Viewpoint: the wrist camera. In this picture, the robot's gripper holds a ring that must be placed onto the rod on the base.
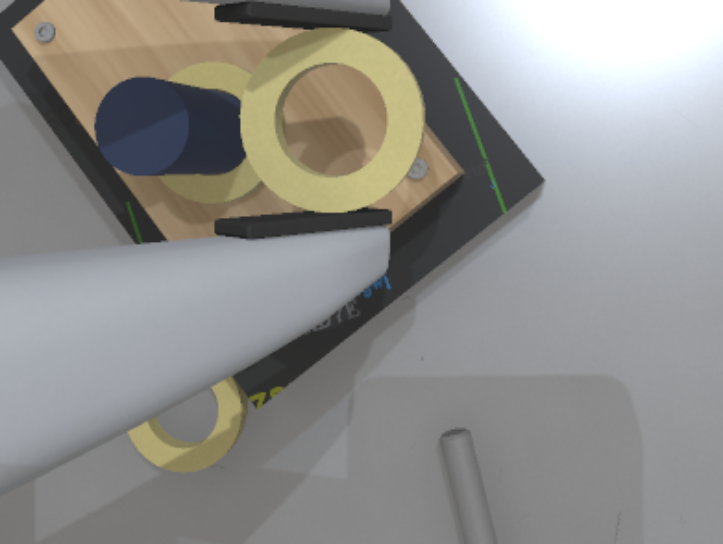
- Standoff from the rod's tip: 4.1 mm
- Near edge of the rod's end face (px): (188, 132)
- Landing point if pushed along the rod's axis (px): (342, 121)
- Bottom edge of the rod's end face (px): (135, 175)
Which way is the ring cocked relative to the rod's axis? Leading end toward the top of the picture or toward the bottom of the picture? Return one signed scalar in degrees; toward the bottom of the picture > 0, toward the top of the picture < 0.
-2
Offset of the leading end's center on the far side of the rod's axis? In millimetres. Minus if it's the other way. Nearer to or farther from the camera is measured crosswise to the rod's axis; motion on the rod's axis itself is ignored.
-32.3
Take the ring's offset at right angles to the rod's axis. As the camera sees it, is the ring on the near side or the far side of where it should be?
the near side
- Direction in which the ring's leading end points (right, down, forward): [0.09, 0.00, 1.00]
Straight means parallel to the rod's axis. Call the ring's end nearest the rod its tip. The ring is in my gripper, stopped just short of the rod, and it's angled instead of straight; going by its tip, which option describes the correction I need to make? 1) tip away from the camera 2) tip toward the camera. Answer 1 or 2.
2
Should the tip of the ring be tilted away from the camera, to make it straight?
No
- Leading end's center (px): (336, 120)
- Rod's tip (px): (141, 126)
